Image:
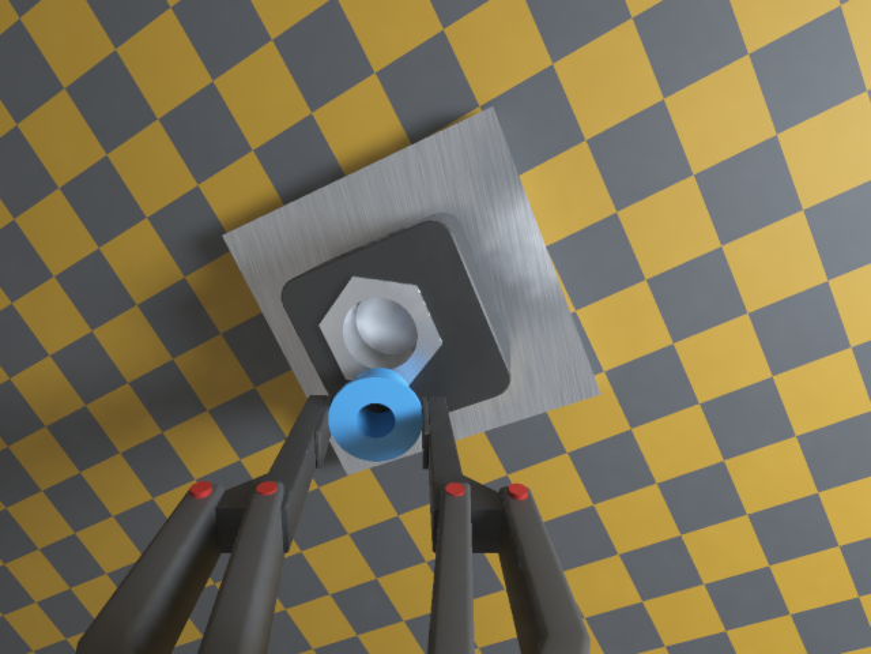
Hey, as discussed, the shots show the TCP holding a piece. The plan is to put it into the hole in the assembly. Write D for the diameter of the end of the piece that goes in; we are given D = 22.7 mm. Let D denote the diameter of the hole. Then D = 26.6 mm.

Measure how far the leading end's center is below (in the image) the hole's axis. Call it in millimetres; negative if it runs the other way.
+23
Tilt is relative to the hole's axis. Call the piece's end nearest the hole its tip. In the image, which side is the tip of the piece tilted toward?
Left
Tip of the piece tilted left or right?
Left
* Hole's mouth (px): (379, 334)
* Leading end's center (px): (379, 397)
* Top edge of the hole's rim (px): (378, 297)
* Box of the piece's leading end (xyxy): [347, 367, 411, 425]
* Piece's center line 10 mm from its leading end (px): (377, 410)
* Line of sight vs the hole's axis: 23°
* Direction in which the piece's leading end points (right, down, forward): [-0.04, -0.32, 0.95]
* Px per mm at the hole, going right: 2.8
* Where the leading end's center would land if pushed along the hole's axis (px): (380, 394)
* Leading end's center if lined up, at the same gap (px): (378, 336)
